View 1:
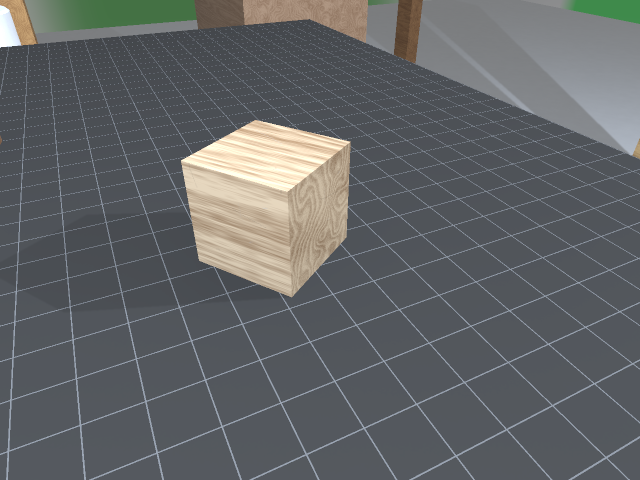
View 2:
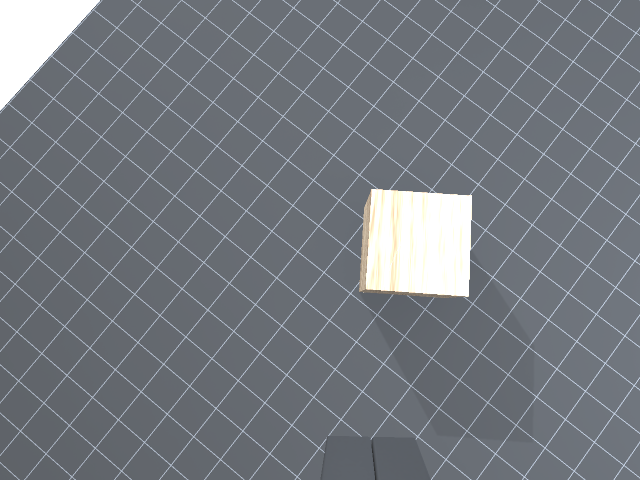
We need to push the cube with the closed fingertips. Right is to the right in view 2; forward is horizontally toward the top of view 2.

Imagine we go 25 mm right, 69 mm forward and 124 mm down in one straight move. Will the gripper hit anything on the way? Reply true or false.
true
